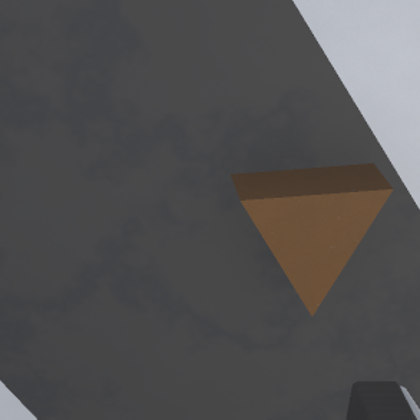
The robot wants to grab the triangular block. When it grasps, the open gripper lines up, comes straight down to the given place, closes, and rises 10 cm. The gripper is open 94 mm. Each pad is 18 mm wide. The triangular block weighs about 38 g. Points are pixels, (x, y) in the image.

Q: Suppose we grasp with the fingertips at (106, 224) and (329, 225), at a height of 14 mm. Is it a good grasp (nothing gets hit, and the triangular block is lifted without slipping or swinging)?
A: No.
